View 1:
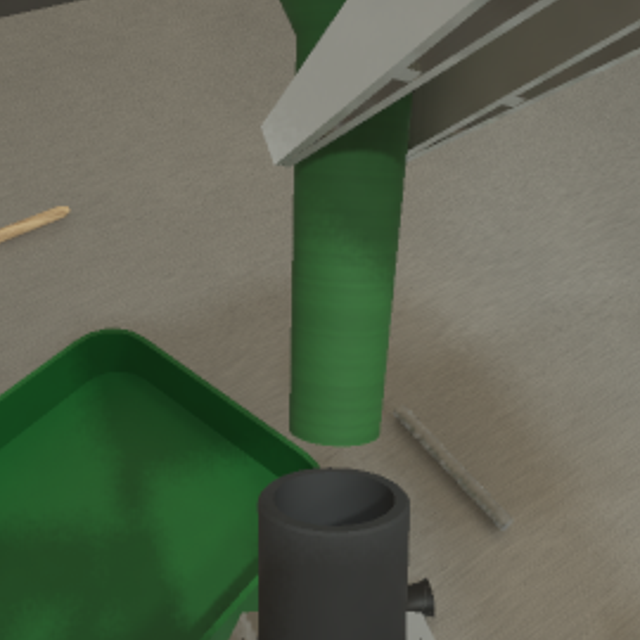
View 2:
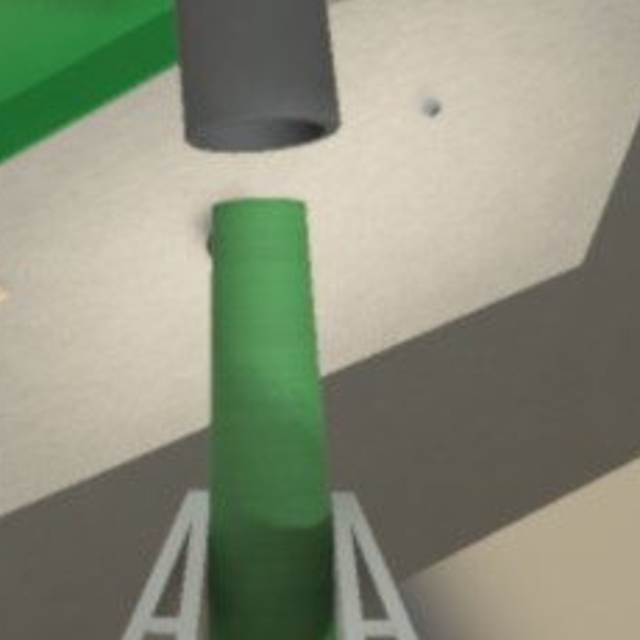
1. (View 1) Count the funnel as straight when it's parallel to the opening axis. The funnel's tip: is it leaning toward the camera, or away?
toward
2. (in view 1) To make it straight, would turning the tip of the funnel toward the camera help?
No
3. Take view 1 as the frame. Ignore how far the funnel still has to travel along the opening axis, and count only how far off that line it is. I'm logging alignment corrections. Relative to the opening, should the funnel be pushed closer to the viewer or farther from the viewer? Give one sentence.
It should be pushed closer to the viewer.
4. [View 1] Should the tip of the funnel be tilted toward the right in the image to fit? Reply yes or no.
yes
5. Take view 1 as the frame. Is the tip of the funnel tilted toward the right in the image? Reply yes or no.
no
